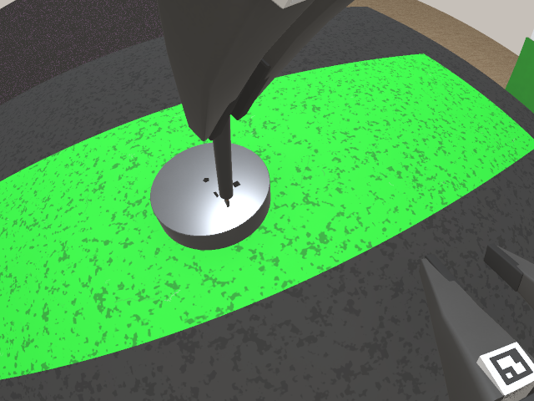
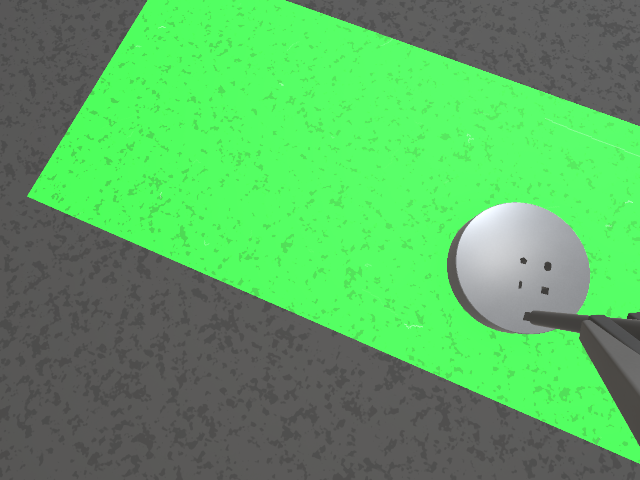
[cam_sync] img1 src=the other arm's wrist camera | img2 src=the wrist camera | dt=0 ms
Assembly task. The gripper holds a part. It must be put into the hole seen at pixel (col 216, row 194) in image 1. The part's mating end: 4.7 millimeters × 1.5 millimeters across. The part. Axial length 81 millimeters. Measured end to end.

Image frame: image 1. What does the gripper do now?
Tilt the part's rear end 5 deg left and 3 deg to the far side, pivoting on its leading end. Twist it 7 deg counterclockwise, as seen from its rear end. Shift the part 5 mm left and 18 mm to the far side. Then slide it straight in.

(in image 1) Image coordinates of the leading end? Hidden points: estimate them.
[227, 204]

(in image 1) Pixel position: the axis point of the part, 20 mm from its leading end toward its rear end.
[225, 179]

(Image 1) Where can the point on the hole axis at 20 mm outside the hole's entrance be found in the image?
[210, 171]

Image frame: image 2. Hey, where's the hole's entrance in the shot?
[520, 284]

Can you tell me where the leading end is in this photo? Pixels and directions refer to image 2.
[525, 316]

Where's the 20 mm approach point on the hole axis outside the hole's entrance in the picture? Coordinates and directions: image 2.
[540, 281]

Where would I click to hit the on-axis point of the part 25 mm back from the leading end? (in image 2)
[556, 320]

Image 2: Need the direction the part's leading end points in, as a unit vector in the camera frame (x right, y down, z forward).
[-0.03, 0.12, 0.99]

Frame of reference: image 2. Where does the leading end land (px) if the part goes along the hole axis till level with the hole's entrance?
[515, 316]

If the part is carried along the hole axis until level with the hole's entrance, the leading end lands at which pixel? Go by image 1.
[230, 215]

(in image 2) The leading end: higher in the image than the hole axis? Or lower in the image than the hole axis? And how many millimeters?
17 mm lower

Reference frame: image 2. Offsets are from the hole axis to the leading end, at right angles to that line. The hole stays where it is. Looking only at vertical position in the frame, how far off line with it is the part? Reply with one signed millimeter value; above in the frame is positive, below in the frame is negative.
-17 mm
